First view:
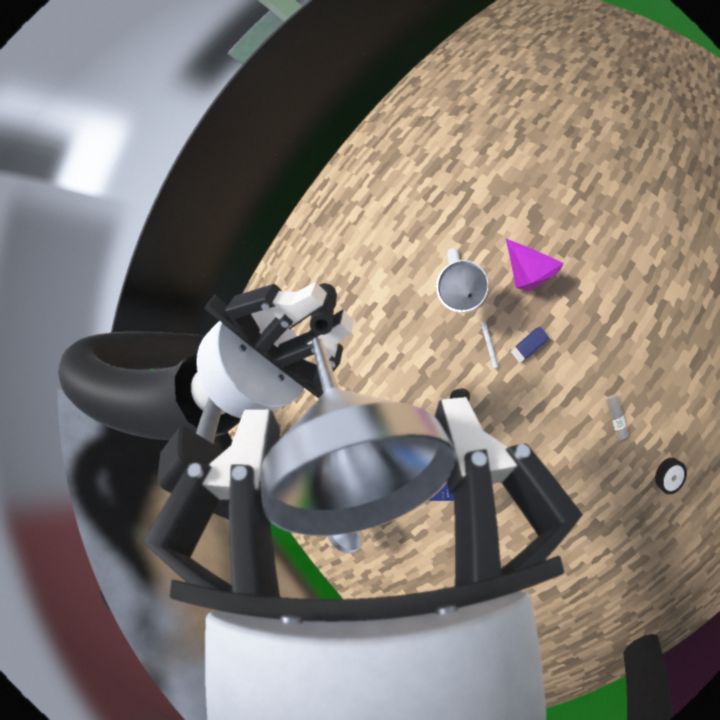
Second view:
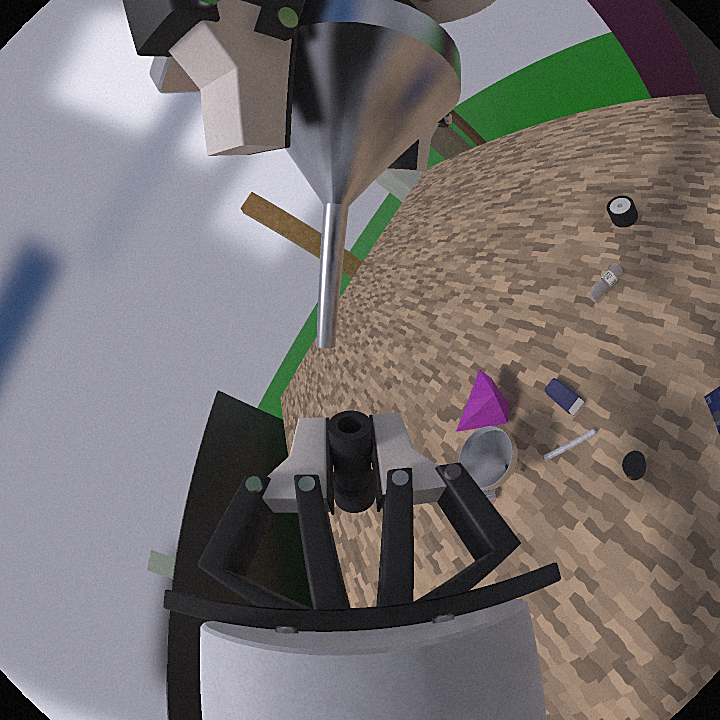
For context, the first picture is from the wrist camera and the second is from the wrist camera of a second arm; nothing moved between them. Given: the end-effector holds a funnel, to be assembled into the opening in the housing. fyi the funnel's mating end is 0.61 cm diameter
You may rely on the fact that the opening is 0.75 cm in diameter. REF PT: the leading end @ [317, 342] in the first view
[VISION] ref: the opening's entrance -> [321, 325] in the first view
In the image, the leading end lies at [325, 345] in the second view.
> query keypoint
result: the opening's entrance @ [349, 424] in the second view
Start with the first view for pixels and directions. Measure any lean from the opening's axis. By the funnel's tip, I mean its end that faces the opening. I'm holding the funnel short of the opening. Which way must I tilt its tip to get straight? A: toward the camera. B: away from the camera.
A
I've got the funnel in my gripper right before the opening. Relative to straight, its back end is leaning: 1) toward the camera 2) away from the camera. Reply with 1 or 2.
1
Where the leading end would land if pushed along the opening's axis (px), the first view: [320, 315]
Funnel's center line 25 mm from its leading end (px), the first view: [326, 376]
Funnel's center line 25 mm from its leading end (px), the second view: [332, 247]
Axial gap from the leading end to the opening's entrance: 25 mm
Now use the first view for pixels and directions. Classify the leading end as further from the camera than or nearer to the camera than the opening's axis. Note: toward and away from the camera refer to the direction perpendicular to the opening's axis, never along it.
Nearer
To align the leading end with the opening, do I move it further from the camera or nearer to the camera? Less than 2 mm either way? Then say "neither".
Further
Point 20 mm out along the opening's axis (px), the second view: [346, 367]
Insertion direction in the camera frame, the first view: [-0.05, -0.63, 0.78]
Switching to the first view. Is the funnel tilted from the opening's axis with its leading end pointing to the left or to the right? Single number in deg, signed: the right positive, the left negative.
-12.3
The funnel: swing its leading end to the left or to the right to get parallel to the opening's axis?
Right
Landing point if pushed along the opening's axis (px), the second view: [333, 417]
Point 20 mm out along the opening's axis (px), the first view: [319, 346]
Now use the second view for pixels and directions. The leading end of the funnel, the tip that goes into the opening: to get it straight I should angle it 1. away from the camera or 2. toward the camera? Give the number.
1
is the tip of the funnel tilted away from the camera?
no
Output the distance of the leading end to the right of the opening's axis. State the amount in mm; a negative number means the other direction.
-5
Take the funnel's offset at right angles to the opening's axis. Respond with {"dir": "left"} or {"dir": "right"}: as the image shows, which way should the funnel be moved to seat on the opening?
{"dir": "right"}
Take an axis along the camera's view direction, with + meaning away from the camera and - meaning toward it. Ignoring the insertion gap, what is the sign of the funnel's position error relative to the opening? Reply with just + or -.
+
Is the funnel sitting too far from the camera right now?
Yes
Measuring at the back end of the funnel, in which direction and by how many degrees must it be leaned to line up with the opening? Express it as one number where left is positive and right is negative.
+7.6°
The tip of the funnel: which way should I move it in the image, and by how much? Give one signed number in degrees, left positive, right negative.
-7.6°
